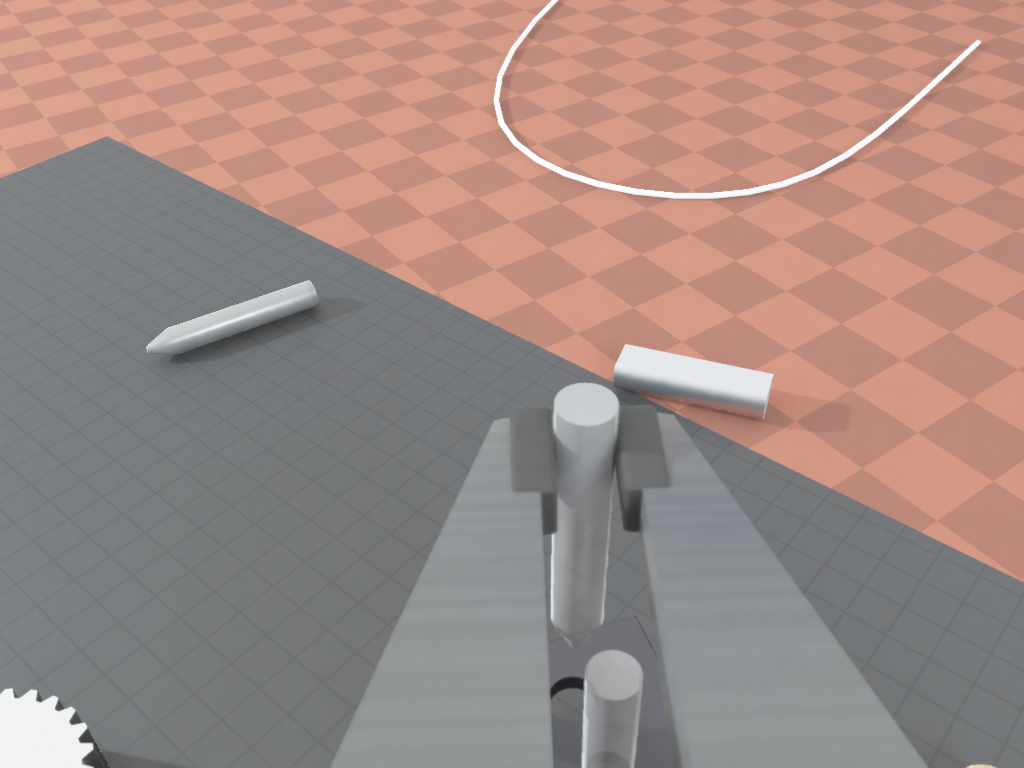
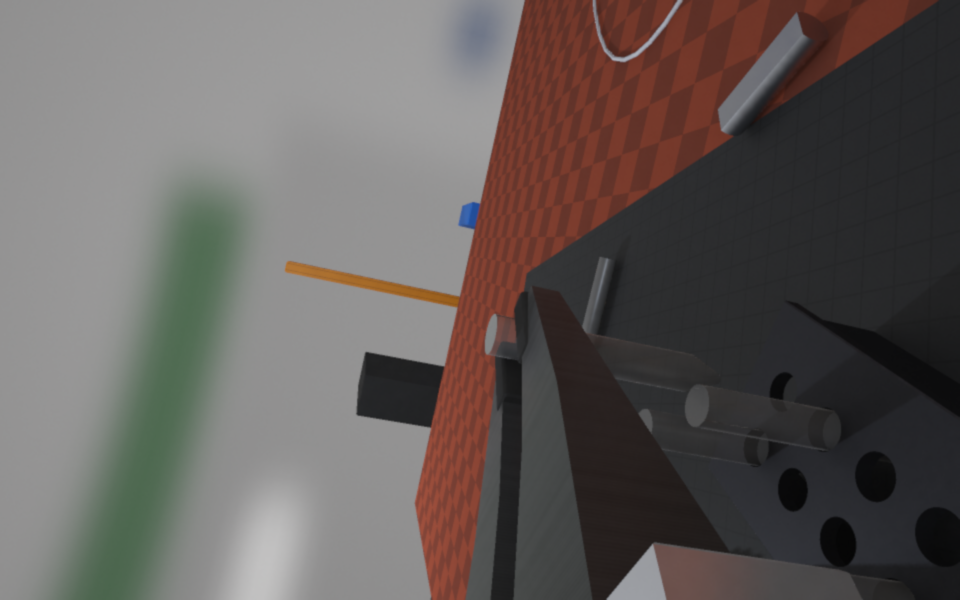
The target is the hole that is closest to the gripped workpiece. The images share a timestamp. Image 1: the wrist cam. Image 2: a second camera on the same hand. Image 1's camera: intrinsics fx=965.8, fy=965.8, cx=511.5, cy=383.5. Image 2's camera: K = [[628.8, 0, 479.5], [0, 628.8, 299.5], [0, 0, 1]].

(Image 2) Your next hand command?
It's lined up and straight, so guide it straight in.
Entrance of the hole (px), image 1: [573, 698]
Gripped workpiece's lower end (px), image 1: [575, 643]
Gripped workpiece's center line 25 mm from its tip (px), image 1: [579, 557]
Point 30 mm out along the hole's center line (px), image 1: [575, 605]
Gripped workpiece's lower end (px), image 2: [718, 379]
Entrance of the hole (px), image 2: [782, 391]
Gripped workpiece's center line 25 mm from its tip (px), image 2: [627, 361]
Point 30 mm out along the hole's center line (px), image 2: [678, 370]
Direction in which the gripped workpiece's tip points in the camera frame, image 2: [0.96, 0.20, 0.21]
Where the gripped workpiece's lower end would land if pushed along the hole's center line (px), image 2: [783, 392]
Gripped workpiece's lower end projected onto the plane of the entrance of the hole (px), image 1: [574, 700]
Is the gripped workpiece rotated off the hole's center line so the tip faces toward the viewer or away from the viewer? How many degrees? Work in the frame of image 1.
1° away
